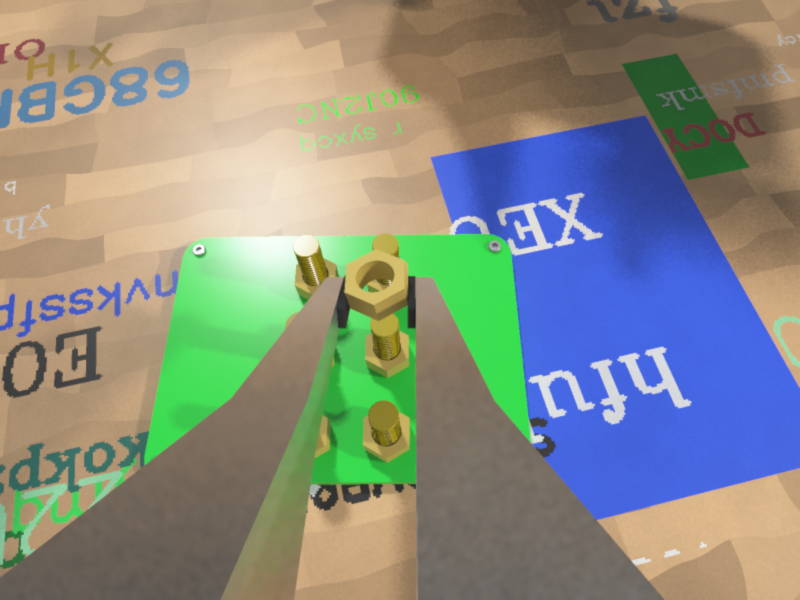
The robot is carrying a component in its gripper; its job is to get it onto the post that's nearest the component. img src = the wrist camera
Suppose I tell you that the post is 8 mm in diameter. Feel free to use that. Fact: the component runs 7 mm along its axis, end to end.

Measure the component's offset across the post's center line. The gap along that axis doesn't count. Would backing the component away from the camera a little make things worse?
No
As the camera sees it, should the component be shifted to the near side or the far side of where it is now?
the far side
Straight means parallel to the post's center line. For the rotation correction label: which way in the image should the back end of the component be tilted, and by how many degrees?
Right, 5°
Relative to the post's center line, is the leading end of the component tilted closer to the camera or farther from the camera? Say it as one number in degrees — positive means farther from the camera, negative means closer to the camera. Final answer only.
-8
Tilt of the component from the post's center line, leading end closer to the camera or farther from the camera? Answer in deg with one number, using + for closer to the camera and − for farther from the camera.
8
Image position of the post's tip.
(384, 323)
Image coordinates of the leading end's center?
(379, 293)
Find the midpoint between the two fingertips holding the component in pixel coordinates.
(380, 285)
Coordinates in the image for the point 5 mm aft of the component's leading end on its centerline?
(376, 281)
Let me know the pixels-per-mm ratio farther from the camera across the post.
3.4
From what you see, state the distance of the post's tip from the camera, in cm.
15.1 cm
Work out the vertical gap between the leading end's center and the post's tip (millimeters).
26.0
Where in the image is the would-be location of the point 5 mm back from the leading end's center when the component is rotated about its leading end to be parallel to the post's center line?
(378, 283)
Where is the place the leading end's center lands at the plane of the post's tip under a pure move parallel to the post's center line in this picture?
(384, 337)
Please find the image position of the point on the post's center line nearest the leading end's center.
(379, 277)
